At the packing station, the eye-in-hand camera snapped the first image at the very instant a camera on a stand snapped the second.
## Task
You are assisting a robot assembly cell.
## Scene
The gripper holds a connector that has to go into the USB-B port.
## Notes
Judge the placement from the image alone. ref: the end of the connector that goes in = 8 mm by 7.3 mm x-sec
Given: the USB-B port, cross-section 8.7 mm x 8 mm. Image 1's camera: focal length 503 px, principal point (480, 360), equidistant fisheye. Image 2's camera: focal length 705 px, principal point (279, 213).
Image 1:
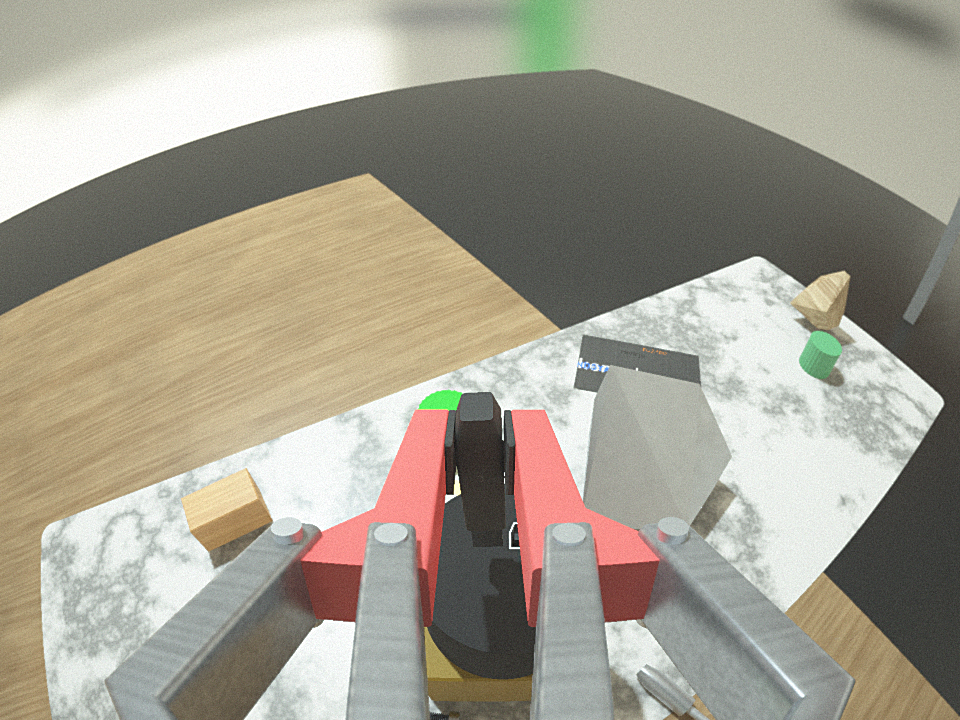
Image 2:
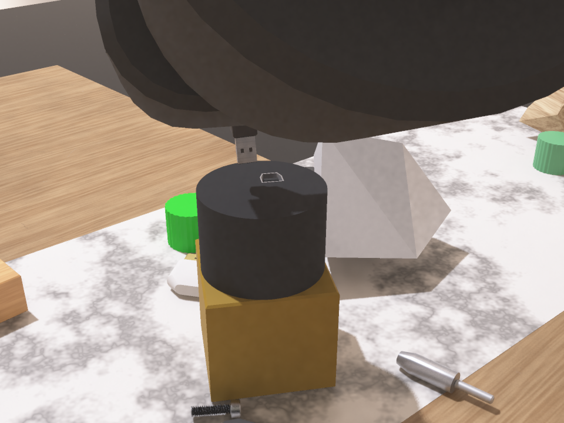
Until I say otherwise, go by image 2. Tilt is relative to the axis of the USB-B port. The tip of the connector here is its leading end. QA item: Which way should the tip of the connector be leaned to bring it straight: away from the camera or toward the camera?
The tip should be leaned 6° away from the camera.
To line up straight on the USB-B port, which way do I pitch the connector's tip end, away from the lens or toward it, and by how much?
Away from the lens, 6°
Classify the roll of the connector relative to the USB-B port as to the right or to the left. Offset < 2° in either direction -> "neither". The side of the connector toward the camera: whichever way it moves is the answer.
neither
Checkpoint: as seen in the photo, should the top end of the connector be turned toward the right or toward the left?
right
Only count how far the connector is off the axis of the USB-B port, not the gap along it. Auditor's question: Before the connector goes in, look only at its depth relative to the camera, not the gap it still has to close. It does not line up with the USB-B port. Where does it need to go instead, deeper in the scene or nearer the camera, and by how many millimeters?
Deeper in the scene, 8 mm
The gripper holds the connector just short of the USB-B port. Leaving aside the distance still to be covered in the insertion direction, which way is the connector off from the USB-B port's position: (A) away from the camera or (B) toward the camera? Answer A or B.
B
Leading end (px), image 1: (488, 536)
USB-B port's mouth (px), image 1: (525, 535)
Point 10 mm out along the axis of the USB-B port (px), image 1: (527, 519)
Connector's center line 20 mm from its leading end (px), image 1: (484, 492)
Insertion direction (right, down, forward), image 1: [0.00, 0.73, 0.68]
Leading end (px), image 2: (246, 160)
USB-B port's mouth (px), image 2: (271, 177)
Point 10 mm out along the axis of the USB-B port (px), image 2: (271, 156)
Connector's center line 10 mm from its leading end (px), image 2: (244, 137)
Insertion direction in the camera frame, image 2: [0.00, 0.88, 0.48]
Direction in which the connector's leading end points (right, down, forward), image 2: [0.08, 0.92, 0.39]
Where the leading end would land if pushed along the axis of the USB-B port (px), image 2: (247, 185)
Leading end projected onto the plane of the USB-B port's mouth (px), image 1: (487, 553)
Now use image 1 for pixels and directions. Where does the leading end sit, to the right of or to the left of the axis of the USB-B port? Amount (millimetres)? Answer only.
11 mm left
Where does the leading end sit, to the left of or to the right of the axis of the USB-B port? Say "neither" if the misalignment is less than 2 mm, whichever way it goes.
Left
